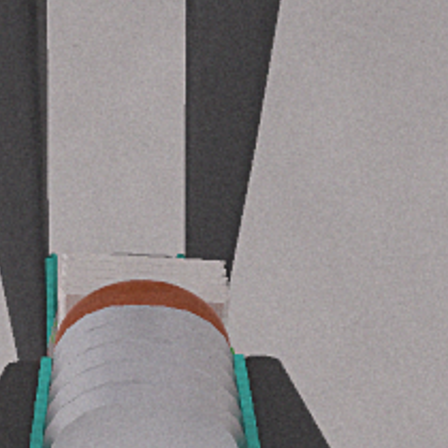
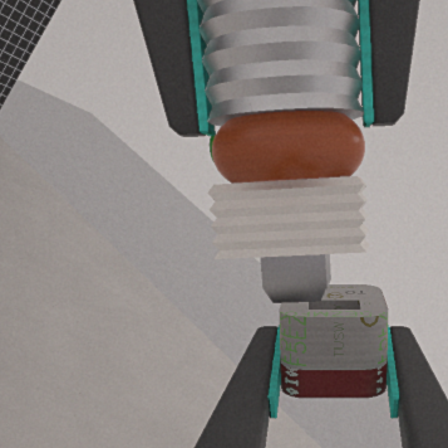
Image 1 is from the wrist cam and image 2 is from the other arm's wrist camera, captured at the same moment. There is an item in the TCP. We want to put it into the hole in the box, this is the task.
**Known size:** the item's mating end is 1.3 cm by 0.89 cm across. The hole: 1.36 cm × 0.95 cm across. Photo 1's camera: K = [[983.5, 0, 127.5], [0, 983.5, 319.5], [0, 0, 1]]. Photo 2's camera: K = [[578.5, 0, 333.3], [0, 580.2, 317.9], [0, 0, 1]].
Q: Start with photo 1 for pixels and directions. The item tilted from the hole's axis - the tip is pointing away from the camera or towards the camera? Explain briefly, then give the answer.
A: Tip at (140, 268)
50 mm back along its center line: (143, 427)
If it were straight, that would be at (125, 408)
The difference has a component of 16.7 px away from the camera
At about 5.48 px/mm, that's 16.7 / 5.48 = 3.0 mm
Its back end leans asin(3.0 / 50) = 3° that way, so its tip points towards the camera
=> towards

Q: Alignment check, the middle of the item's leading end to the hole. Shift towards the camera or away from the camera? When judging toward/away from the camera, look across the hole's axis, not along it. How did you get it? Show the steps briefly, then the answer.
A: Photo 1: tip at (140, 268), hole at (111, 371)
Photo 2: tip at (299, 299), hole at (334, 304)
Let g be the gap along the axis, d the offset away from photo 1's camera, and s the offset to the right in photo 1
s ≈ 3.4 mm
In photo 1 it looks -20.7 mm out along the axis: 0.52 g + 0.85 d - 0.01 s = -20.7
In photo 2 it looks 1.1 mm out along the axis: 0.97 g + 0.25 d + 0.03 s = 1.1
Solving: g = 8.7 mm, d = -29.6 mm
=> away

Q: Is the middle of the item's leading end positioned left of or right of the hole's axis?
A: right

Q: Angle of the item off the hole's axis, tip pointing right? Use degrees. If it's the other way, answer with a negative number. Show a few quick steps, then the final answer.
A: Tip at (140, 268)
50 mm back along its center line: (143, 427)
If it were straight, that would be at (125, 408)
The difference has a component of 20.7 px right
At about 6.57 px/mm, that's 20.7 / 6.57 = 3.2 mm
Its back end leans asin(3.2 / 50) = 4° that way, so its tip points left
=> -4

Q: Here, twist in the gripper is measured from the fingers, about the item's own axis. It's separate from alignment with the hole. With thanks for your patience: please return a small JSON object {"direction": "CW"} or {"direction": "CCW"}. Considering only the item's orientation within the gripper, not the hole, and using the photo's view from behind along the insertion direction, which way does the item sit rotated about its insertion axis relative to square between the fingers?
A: {"direction": "CW"}

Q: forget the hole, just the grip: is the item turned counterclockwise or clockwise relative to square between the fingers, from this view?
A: clockwise

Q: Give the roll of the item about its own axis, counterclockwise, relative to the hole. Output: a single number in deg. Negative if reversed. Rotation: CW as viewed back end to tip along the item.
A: -5

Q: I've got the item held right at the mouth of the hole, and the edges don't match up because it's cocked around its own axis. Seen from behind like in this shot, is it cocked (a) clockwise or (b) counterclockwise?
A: a
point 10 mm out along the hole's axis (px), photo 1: (107, 395)
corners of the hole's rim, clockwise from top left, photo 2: (308, 300), (359, 300), (360, 309), (307, 309)
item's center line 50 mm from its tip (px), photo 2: (281, 40)
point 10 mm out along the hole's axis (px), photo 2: (334, 266)
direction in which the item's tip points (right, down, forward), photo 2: [0.05, 0.98, 0.21]
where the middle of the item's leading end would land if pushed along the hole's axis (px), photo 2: (299, 339)
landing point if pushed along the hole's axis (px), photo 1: (142, 250)
